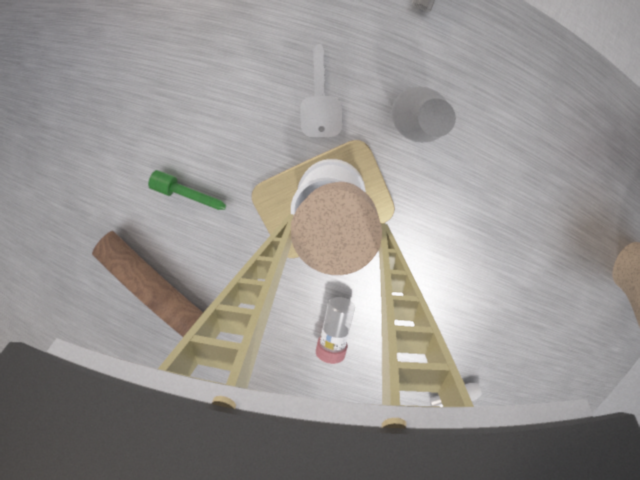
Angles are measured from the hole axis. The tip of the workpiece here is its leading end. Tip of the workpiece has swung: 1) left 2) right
2
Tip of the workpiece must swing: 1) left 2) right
1
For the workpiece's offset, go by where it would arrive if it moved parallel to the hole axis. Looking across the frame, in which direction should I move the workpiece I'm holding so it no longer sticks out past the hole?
To the left.
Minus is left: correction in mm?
-7.0 mm
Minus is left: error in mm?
7.0 mm
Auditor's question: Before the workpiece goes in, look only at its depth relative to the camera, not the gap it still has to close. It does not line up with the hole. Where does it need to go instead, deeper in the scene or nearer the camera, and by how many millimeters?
Deeper in the scene, 8.3 mm
